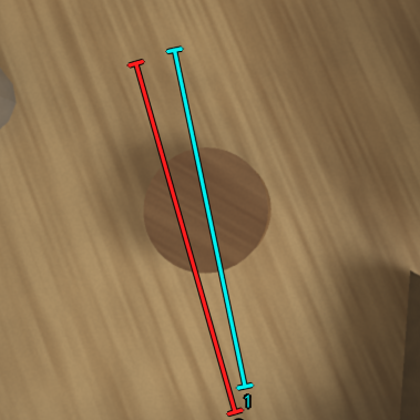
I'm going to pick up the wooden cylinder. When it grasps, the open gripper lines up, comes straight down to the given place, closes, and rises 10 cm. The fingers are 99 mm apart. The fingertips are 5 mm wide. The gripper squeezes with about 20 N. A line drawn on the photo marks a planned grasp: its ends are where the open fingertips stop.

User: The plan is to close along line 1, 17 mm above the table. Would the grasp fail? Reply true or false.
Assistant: false
